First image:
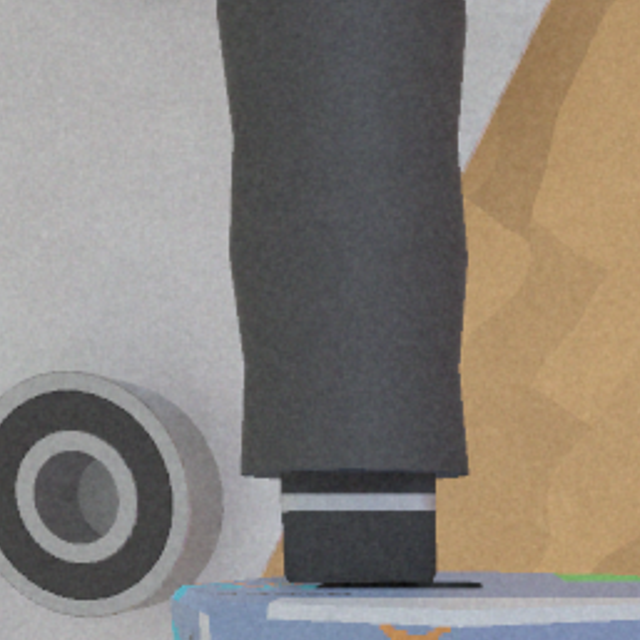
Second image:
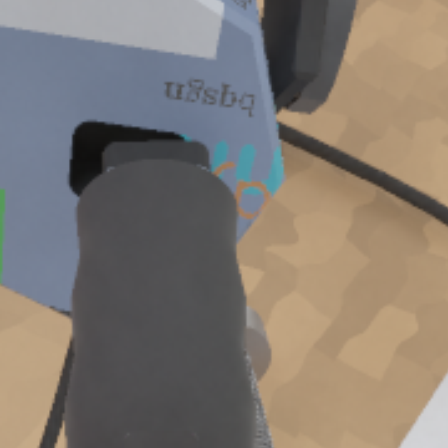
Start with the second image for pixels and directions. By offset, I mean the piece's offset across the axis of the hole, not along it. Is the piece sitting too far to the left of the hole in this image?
No
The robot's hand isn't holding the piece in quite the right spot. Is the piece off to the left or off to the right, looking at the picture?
It's off to the right.
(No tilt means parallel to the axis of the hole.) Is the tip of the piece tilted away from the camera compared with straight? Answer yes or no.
no
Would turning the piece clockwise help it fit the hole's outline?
Yes.
